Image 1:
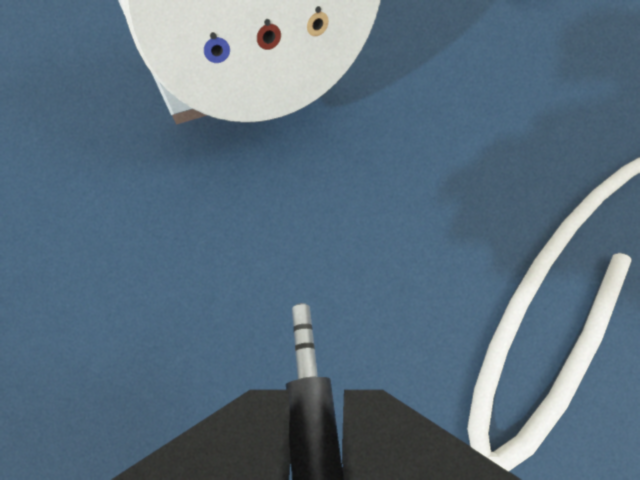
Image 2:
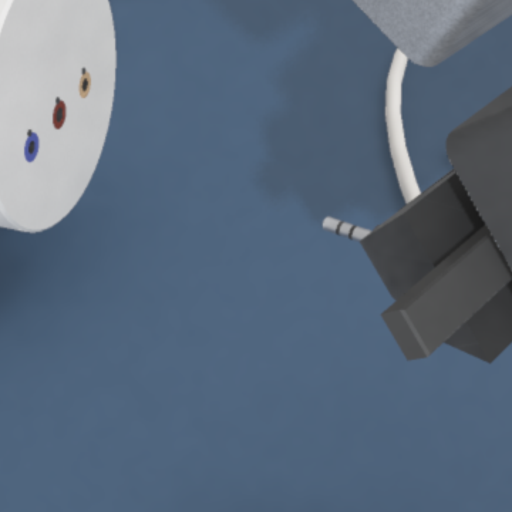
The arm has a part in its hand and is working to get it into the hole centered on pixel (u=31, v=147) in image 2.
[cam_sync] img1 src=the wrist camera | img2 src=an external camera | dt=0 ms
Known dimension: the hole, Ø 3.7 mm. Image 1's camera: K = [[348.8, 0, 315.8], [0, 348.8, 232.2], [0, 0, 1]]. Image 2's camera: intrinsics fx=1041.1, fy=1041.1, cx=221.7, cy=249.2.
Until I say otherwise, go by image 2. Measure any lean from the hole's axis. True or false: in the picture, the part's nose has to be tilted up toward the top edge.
False

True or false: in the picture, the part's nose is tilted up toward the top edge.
True

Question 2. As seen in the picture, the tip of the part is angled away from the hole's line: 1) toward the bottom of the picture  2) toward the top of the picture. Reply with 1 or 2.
2

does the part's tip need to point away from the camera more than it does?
no

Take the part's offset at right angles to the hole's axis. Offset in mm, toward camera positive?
5.4 mm

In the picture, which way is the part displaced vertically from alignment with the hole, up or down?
Down

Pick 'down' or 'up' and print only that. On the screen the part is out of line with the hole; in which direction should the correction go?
up

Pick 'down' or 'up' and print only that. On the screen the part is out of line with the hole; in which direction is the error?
down
